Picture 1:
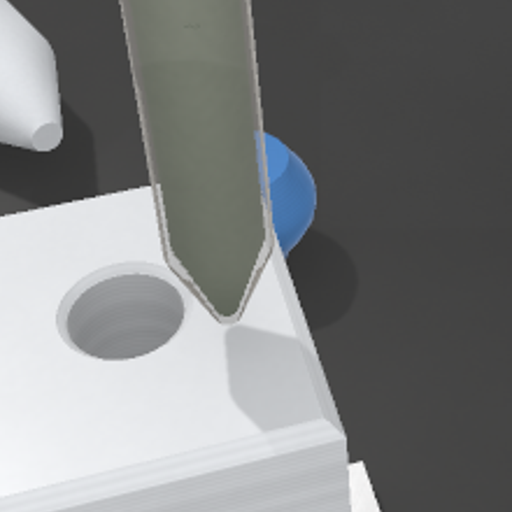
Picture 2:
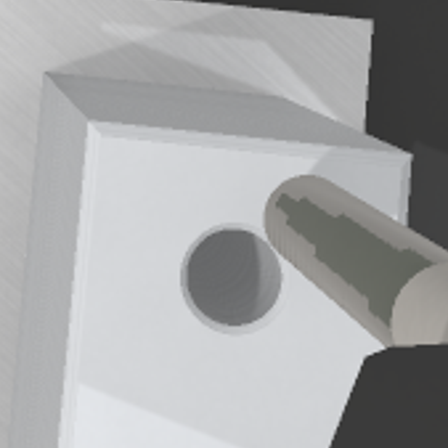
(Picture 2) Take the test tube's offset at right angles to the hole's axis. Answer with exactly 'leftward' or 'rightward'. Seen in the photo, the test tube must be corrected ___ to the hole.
leftward
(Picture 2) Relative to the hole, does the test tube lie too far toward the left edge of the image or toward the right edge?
It lies too far toward the right edge.
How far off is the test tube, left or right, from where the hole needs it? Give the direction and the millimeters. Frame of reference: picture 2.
5.2 mm right
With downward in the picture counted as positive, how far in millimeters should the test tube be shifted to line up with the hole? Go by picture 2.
+7.1 mm
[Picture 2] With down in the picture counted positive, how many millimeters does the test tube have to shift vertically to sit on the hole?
7.1 mm
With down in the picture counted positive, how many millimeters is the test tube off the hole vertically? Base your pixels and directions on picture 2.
-7.1 mm
